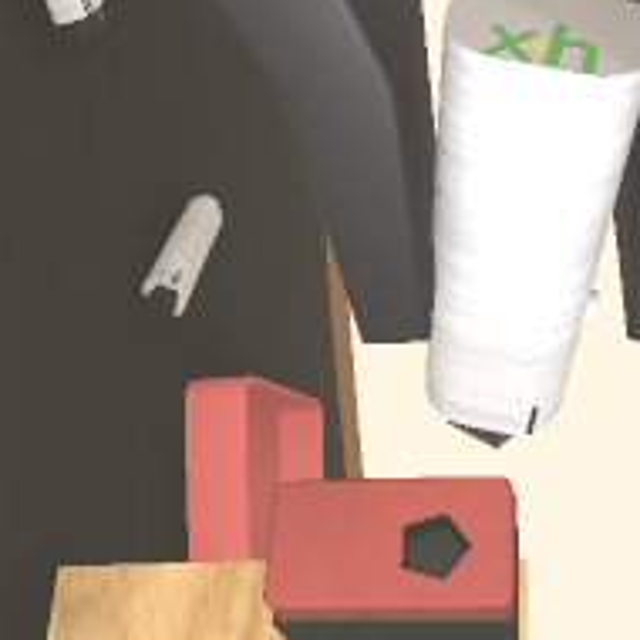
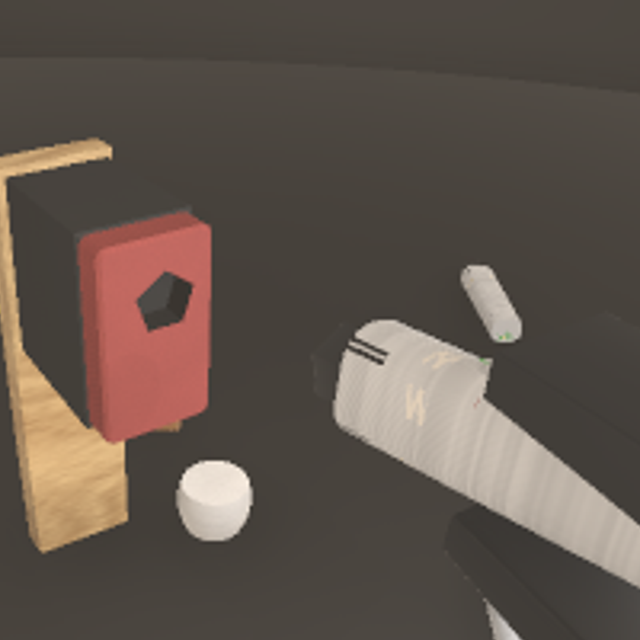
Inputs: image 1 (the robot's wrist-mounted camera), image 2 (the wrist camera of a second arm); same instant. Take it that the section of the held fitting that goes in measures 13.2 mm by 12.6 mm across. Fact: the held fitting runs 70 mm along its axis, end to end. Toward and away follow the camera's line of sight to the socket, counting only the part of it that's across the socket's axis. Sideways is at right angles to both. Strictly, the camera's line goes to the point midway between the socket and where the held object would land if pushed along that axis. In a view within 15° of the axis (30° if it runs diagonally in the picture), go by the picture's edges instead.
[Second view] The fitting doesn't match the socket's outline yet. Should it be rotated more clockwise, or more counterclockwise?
It should be rotated more counterclockwise.
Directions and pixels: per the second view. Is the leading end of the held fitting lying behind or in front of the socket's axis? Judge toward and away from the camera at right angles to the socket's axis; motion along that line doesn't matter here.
In front
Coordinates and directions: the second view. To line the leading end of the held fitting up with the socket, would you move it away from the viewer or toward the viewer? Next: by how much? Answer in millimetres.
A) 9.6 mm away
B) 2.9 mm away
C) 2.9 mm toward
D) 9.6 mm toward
A
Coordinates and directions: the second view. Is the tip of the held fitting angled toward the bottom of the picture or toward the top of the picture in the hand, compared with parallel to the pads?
Down
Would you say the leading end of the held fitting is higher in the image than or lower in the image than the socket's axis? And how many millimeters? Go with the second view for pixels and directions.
Higher, 11.0 mm
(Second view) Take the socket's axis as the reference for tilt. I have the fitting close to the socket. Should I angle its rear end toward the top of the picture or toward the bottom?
Bottom
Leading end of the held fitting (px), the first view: [491, 409]
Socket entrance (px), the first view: [433, 546]
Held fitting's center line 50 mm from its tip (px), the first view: [527, 178]
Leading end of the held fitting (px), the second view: [336, 359]
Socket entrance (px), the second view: [165, 301]
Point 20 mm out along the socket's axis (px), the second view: [214, 340]
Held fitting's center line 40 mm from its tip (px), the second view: [531, 454]
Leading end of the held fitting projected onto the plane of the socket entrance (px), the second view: [168, 243]
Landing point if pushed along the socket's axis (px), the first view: [503, 550]
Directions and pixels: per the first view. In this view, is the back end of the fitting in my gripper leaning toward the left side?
No
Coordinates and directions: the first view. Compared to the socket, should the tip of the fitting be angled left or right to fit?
Right.
